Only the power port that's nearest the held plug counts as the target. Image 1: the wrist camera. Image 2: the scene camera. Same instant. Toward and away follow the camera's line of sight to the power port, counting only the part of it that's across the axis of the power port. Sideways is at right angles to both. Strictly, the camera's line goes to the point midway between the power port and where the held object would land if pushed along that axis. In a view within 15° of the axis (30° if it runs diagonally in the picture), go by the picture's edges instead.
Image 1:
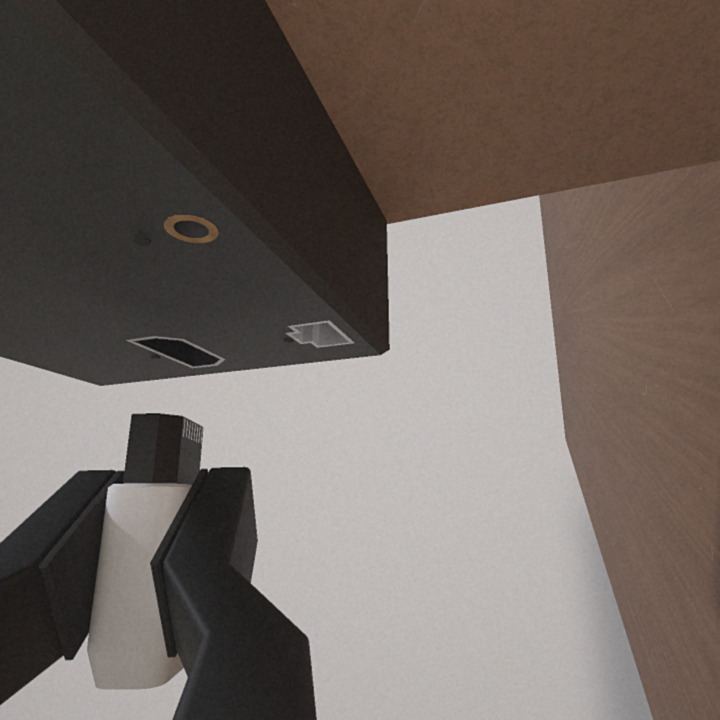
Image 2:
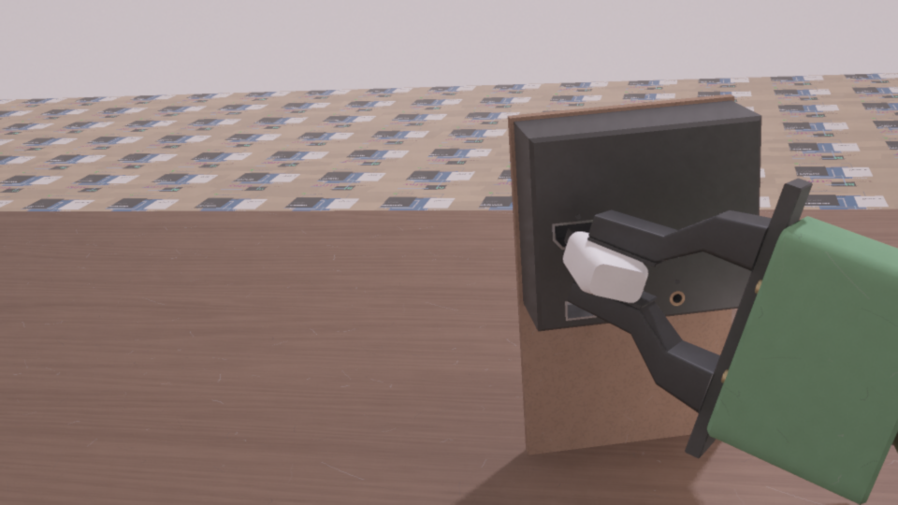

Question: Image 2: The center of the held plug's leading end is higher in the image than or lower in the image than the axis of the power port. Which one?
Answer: Higher

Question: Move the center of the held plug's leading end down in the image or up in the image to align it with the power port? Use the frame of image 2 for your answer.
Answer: Down

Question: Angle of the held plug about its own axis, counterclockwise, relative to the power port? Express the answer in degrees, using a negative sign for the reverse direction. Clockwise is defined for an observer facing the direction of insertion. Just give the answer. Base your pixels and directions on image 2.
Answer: -19

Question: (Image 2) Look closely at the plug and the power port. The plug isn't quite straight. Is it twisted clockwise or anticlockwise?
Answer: clockwise

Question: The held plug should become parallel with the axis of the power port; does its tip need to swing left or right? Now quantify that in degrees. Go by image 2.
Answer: Left, 1°
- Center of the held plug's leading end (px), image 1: [172, 421]
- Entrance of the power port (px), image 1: [183, 352]
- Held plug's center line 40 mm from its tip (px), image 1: [151, 632]
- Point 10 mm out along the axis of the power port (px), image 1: [179, 397]
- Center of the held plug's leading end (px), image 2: [587, 243]
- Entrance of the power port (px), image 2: [578, 234]
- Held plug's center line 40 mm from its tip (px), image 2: [613, 277]
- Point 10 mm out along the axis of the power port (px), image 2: [584, 242]
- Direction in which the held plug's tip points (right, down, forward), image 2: [-0.11, -0.31, 0.94]
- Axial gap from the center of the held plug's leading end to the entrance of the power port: 15 mm
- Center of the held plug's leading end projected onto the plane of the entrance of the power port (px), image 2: [578, 232]
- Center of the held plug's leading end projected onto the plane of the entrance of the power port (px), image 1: [179, 353]
